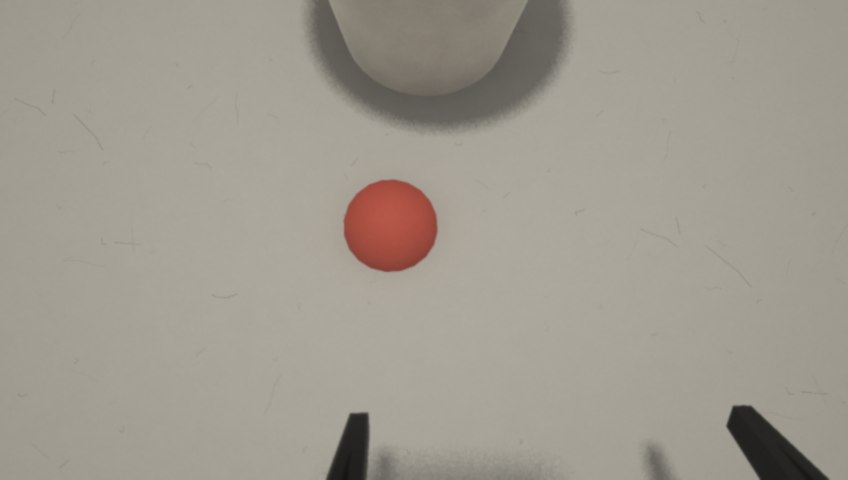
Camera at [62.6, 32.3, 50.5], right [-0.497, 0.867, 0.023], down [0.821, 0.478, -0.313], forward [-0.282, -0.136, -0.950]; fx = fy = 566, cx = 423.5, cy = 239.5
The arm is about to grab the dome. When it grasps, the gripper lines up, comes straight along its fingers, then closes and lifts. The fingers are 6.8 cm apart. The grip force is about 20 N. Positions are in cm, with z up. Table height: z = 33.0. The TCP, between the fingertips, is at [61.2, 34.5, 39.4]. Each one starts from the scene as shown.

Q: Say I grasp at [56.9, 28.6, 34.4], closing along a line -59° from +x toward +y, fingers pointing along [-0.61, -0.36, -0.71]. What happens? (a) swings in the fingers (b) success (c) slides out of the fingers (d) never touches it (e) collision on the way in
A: c

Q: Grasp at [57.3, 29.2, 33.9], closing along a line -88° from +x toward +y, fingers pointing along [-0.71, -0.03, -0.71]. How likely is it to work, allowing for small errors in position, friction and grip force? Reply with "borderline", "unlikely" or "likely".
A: borderline
